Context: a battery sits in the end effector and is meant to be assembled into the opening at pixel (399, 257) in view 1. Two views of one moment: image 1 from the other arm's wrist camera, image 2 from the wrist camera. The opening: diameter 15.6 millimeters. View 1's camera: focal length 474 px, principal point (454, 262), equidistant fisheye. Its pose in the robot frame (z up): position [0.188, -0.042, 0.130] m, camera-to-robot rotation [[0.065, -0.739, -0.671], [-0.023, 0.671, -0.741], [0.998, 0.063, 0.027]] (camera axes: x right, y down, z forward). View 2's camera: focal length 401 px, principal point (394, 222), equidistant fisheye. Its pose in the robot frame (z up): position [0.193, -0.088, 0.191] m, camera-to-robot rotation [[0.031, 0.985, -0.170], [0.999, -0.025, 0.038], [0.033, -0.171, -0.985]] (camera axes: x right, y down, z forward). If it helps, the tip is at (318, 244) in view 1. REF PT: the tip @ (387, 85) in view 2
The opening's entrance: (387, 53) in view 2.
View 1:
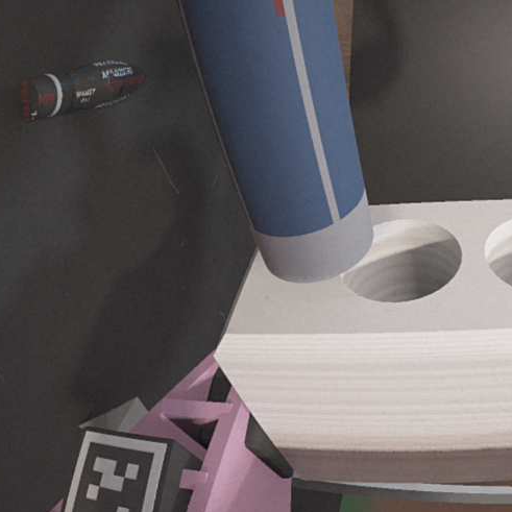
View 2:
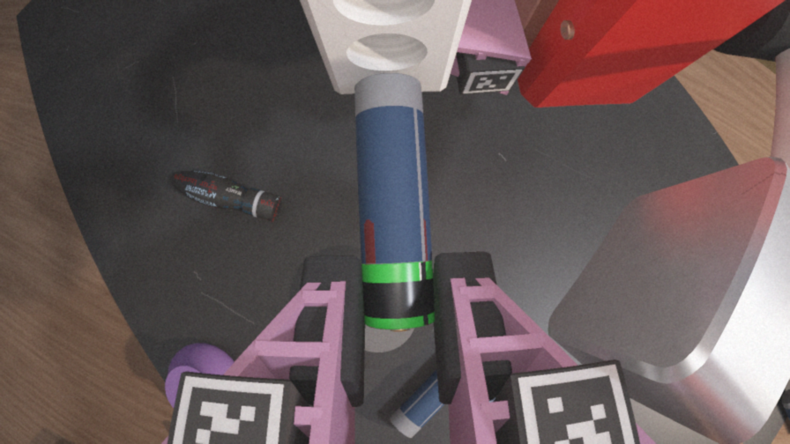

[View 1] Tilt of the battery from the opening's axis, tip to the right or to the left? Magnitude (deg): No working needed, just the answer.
Right, 1 degree
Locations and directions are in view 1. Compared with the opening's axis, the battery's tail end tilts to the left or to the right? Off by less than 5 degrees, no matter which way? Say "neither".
neither
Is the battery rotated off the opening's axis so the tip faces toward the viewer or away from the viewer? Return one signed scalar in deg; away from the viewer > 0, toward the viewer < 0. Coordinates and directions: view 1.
1
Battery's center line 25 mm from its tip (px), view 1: (266, 51)
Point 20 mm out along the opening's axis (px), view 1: (379, 107)
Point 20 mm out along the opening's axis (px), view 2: (389, 152)
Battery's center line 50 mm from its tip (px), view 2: (399, 323)
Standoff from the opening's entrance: 0.003 m
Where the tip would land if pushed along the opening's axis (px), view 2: (387, 74)
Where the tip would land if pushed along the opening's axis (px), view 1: (322, 259)
